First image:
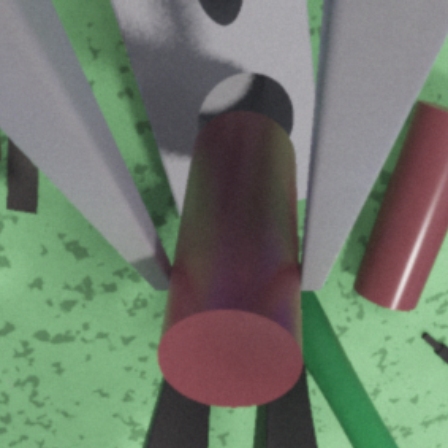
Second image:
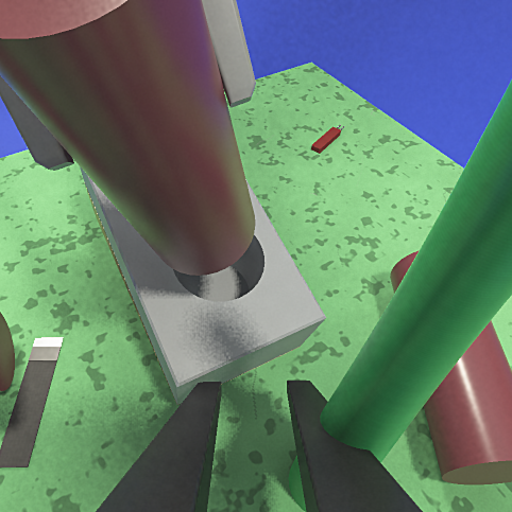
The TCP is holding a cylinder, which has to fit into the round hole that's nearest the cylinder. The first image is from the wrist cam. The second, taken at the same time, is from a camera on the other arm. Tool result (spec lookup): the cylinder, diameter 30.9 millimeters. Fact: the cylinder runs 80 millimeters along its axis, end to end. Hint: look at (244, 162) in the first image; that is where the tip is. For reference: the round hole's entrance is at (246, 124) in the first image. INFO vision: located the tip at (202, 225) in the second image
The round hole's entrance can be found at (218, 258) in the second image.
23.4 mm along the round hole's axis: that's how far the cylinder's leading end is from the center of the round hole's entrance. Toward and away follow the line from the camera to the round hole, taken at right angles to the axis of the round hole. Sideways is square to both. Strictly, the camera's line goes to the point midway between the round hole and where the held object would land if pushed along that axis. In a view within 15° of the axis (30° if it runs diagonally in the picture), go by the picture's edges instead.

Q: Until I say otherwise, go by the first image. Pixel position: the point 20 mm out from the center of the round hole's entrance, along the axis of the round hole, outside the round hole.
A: (263, 155)

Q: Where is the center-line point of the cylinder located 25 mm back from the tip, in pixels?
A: (240, 212)

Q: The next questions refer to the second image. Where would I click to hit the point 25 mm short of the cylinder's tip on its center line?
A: (179, 180)

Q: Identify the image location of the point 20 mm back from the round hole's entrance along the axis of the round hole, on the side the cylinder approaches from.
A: (224, 228)

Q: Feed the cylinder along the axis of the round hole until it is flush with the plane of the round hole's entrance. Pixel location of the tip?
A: (199, 260)

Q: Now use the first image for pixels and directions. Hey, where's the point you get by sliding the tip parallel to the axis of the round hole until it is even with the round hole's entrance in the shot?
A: (226, 125)

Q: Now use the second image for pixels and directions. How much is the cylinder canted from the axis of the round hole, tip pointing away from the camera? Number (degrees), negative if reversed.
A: 7

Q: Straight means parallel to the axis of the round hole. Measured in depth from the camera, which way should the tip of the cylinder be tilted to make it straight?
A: Toward the camera

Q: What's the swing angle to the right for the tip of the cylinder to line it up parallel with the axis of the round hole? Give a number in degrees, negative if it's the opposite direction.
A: -15

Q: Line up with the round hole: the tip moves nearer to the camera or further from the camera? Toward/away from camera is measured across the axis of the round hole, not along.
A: Further

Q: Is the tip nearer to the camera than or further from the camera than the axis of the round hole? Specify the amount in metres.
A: 0.002 m nearer

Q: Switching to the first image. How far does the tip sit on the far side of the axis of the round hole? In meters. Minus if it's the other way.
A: -0.003

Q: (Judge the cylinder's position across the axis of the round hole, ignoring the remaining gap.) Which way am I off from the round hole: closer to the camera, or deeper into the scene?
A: Closer to the camera.

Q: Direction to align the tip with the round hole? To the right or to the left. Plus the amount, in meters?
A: 0.006 m right
